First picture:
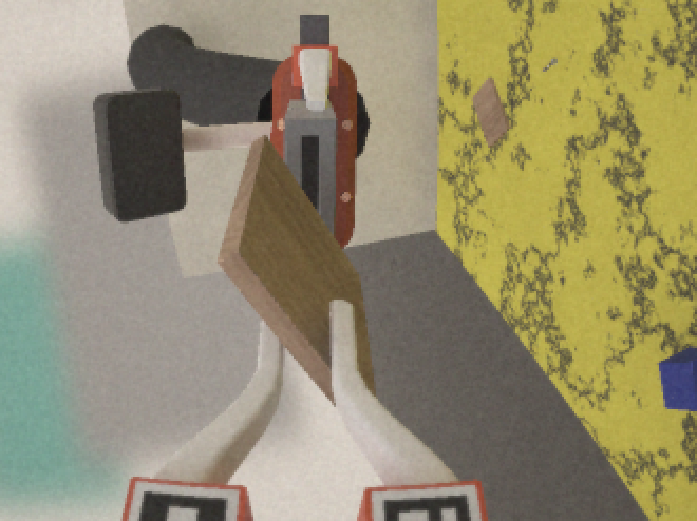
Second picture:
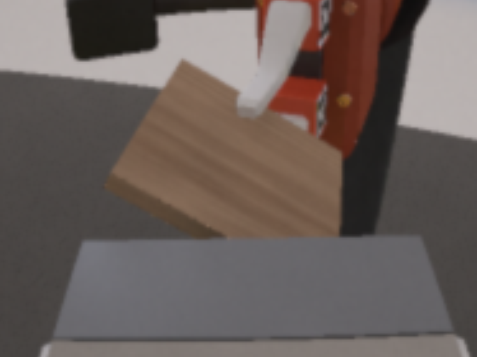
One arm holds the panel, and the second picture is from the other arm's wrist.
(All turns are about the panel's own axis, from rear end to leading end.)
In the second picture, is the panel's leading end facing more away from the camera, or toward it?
Toward
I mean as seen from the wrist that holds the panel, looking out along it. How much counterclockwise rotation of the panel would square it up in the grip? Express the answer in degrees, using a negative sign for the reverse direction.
-31
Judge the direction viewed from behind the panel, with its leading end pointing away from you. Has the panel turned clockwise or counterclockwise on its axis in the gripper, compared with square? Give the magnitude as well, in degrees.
31 degrees counterclockwise
